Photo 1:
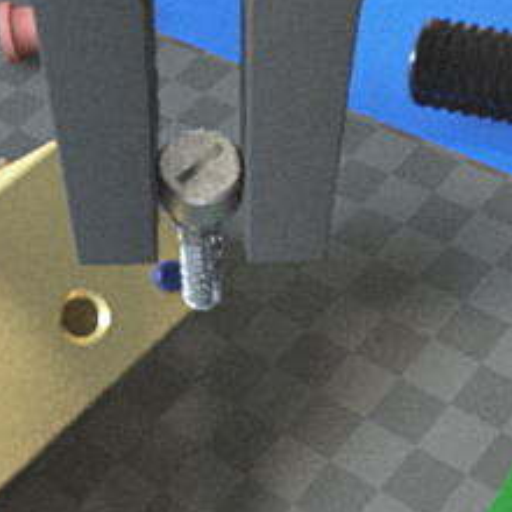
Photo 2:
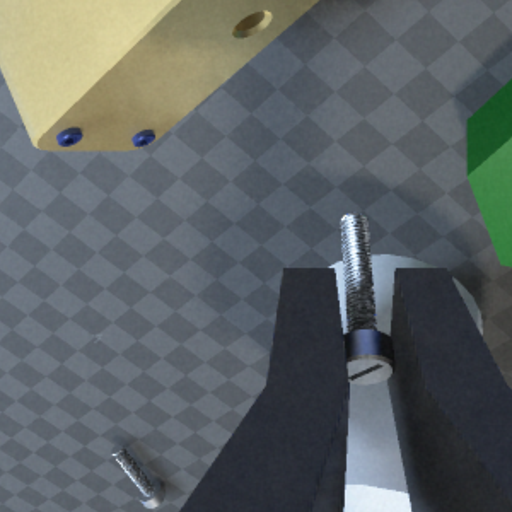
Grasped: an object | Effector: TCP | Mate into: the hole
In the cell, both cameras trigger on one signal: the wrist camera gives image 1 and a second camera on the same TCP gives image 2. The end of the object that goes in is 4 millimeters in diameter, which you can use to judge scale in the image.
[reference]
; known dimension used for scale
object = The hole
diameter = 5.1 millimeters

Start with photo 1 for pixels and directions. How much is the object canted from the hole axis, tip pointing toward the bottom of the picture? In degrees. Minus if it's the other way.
+26.7

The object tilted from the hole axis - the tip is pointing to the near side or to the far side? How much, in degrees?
20.9 deg to the far side

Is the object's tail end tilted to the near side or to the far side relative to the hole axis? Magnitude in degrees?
20.9 deg to the near side

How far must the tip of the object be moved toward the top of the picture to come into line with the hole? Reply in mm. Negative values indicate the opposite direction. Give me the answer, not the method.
0.0
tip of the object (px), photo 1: (202, 292)
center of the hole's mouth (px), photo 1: (83, 316)
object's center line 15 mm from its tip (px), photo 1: (201, 217)
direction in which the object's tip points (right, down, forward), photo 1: [-0.01, 0.55, 0.83]
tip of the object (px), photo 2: (354, 220)
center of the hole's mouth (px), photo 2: (252, 25)
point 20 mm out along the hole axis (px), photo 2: (310, 136)
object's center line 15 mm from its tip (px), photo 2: (360, 310)
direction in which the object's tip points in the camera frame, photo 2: [0.00, -0.78, 0.63]
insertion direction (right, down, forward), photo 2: [-0.43, -0.87, 0.25]
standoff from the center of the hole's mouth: 34.2 mm
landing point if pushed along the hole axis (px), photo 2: (252, 25)
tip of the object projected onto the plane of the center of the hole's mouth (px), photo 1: (83, 316)
